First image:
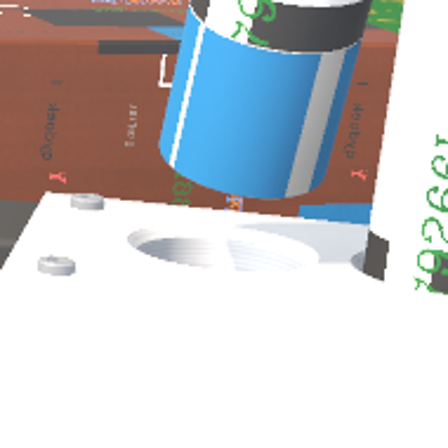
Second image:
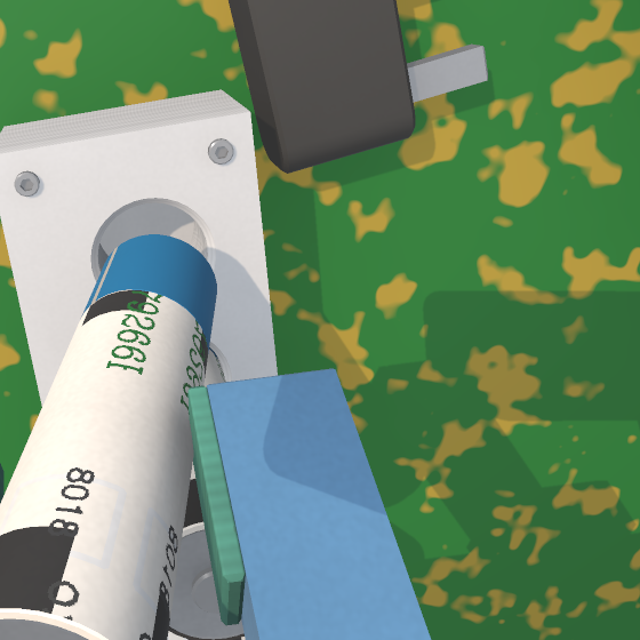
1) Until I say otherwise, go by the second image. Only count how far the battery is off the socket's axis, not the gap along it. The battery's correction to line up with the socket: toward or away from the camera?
Toward
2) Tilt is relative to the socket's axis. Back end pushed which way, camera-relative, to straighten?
Toward the camera.
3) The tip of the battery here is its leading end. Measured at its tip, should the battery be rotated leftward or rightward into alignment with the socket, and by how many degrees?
Leftward, 15°
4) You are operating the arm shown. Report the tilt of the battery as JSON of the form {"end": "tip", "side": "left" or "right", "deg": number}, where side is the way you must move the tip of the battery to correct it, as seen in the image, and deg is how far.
{"end": "tip", "side": "left", "deg": 15}
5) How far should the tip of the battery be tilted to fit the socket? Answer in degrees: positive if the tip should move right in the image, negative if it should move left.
-15°
